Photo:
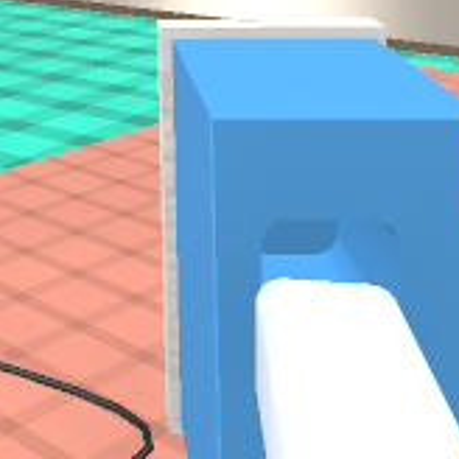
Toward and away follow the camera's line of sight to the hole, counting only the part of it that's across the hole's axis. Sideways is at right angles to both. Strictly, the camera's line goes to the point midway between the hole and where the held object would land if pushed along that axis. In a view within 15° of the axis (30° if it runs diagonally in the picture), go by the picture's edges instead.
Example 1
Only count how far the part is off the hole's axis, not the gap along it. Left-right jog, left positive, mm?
-5.5 mm
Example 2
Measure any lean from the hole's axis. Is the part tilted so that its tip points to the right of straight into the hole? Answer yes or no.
yes
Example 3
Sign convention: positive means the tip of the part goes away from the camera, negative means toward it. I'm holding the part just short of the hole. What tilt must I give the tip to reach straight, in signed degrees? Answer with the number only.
-5
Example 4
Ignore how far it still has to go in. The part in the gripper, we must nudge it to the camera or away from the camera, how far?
To the camera, 5.9 mm.
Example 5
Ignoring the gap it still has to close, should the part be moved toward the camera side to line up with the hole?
Yes
